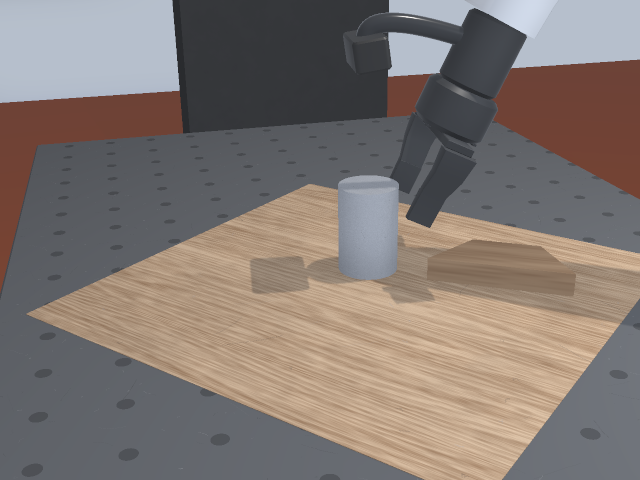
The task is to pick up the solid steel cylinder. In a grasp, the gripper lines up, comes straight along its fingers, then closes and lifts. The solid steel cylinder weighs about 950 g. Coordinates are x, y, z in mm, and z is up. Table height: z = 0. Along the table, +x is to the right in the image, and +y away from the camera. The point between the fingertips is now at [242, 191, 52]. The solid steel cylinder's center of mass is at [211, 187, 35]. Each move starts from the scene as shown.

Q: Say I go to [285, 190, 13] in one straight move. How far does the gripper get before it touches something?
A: About 45 mm

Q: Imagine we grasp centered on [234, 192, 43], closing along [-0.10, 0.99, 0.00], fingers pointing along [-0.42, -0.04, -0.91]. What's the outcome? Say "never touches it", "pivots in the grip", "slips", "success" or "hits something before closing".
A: slips

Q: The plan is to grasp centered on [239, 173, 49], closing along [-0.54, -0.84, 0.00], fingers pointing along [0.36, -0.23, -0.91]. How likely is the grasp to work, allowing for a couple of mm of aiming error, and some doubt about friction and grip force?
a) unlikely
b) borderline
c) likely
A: b
